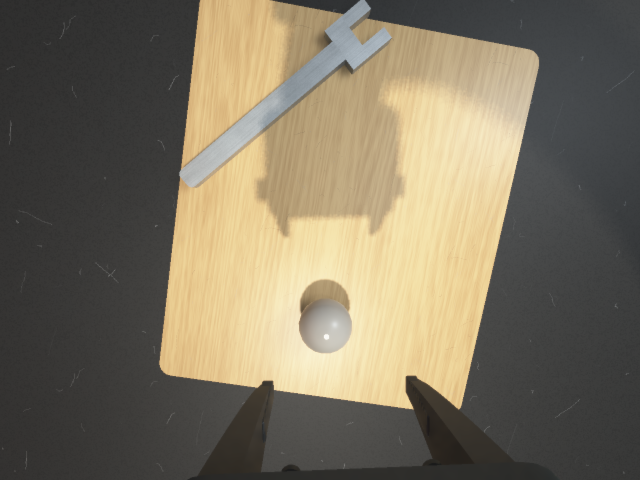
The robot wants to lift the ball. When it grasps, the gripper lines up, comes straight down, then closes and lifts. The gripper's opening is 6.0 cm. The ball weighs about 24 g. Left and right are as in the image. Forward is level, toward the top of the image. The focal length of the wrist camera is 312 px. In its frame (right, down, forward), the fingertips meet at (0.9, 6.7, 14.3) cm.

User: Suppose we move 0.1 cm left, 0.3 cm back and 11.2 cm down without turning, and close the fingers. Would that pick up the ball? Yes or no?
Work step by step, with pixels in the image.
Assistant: Open fingertips: (290, 310) and (363, 308)
Their height above the table: 1.4 cm
Way in: clear.
The fingers overlap it by 2.7 cm from their tips.
Width at the pads: 3.9 cm
Once gripped, the pads press on it about 20° from head-on.
Weight: about 24 g
Center of mass: (325, 325), 1.1 cm horizontally from the middle of where it's gripped
The pads can hold that.
Answer: Yes
